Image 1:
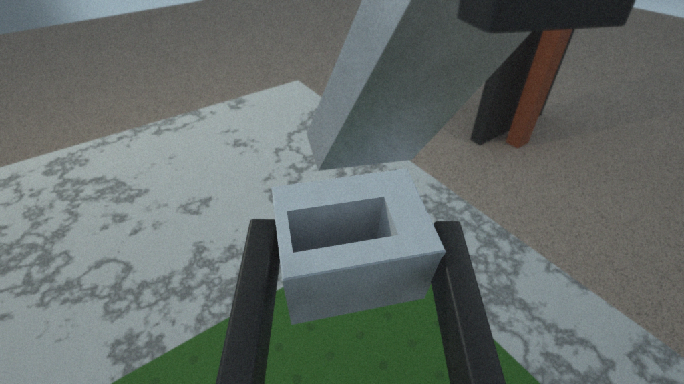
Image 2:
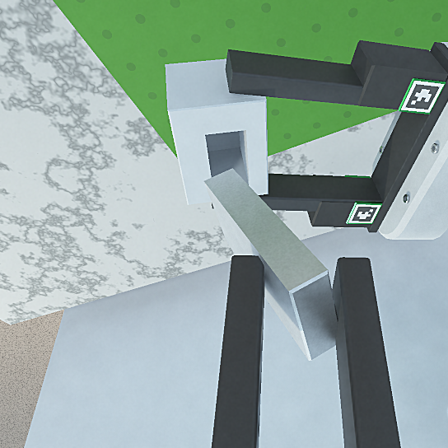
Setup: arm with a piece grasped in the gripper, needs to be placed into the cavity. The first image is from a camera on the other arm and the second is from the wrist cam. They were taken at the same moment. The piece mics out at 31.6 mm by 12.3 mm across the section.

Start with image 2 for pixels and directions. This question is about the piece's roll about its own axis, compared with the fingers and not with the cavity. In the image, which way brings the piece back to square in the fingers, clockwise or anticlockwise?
clockwise
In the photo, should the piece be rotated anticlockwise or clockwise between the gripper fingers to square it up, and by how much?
It should be rotated 15° clockwise between the fingers.
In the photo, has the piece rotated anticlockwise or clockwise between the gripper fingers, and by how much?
It has rotated 15° anticlockwise between the fingers.
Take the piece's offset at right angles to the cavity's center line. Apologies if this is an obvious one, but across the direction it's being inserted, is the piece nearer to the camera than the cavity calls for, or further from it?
nearer
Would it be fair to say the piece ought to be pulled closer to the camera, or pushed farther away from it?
pushed
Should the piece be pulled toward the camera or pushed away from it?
pushed
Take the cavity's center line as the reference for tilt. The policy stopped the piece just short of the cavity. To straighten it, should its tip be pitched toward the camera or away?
Its tip should be pitched toward the camera.
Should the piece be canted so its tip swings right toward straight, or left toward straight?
Right
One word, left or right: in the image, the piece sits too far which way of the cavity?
left
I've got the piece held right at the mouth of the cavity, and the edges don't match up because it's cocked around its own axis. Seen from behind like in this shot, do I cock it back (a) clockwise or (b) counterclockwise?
a
